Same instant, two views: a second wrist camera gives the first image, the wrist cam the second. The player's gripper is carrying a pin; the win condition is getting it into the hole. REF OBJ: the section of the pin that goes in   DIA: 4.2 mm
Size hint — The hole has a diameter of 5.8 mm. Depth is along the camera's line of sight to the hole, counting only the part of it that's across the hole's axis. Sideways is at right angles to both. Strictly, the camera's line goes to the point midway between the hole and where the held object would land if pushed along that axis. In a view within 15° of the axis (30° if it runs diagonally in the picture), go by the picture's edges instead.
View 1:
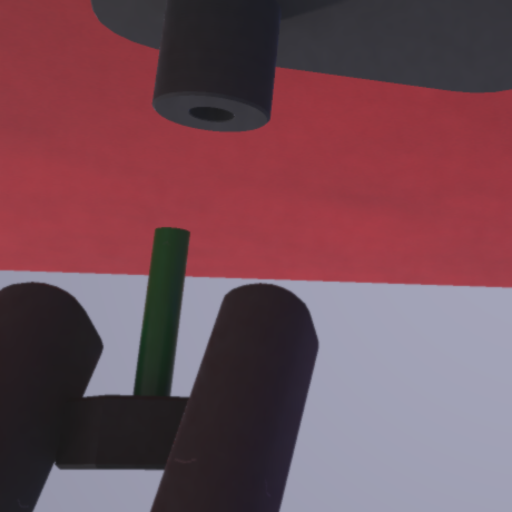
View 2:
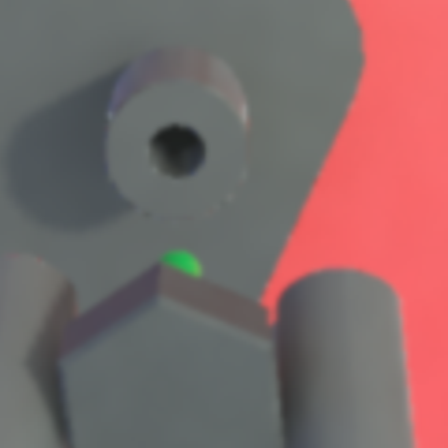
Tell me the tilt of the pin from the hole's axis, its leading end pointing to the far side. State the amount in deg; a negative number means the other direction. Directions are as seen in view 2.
-0.6
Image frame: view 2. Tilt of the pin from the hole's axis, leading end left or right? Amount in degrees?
0.3° right
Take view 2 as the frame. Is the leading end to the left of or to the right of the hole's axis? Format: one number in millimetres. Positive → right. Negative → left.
0.6
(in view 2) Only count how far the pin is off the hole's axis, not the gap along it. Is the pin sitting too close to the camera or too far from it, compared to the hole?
Too far
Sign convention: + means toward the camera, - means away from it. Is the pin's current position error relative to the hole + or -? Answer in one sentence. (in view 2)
The error is -.
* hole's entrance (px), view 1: (212, 114)
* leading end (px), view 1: (172, 231)
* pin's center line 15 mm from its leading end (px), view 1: (157, 353)
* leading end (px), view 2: (178, 272)
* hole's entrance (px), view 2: (176, 151)
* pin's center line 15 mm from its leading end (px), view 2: (174, 339)
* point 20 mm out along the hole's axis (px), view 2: (173, 213)
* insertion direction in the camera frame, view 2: [0.03, -0.23, 0.97]
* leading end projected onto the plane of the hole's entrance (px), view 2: (179, 211)
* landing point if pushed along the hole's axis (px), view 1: (189, 97)
